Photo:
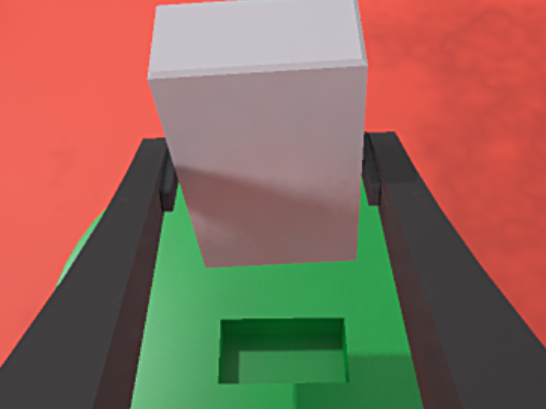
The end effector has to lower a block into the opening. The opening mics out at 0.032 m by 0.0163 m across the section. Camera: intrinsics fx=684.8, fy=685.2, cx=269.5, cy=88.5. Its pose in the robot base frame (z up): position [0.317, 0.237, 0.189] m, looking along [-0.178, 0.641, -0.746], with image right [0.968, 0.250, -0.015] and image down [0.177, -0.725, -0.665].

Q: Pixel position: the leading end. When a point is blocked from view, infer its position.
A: [279, 232]
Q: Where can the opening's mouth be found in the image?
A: [283, 349]
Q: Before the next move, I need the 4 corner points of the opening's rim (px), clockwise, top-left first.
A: [220, 319], [344, 317], [349, 382], [217, 384]
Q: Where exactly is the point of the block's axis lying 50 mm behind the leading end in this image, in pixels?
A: [261, 75]
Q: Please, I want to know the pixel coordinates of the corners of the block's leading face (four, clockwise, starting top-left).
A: [211, 208], [346, 201], [352, 258], [209, 266]
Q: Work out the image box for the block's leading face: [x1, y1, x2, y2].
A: [209, 201, 352, 266]
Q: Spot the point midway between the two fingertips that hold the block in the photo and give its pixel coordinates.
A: [269, 143]
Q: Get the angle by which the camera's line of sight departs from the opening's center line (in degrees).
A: 21°
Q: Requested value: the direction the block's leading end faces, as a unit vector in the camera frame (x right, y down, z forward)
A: [0.07, 0.65, 0.76]
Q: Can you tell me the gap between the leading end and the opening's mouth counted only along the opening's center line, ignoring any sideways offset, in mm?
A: 43.3 mm
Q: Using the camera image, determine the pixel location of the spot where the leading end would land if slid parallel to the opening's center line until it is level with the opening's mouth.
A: [280, 317]
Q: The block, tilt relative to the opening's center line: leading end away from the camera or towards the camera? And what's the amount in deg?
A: Away, 1°
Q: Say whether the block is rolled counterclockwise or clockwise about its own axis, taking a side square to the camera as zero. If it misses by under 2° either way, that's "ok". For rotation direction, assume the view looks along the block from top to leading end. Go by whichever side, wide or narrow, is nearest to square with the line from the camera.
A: Clockwise
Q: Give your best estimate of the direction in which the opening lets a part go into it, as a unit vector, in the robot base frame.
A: [0.00, 0.00, -1.00]
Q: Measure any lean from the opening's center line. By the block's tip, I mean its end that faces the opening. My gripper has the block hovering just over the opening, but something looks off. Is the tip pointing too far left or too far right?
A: Too far right.
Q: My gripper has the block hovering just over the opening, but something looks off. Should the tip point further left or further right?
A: Further left.
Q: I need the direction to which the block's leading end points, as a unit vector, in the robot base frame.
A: [0.05, 0.03, -1.00]
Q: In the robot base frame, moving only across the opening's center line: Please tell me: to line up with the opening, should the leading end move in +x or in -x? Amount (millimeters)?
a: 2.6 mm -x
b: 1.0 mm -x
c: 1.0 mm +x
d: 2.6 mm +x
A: d
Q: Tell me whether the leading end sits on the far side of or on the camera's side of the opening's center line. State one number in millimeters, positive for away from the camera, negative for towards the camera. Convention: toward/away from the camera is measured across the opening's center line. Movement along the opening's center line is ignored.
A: 8.3
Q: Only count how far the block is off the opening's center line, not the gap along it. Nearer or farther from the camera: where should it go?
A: nearer
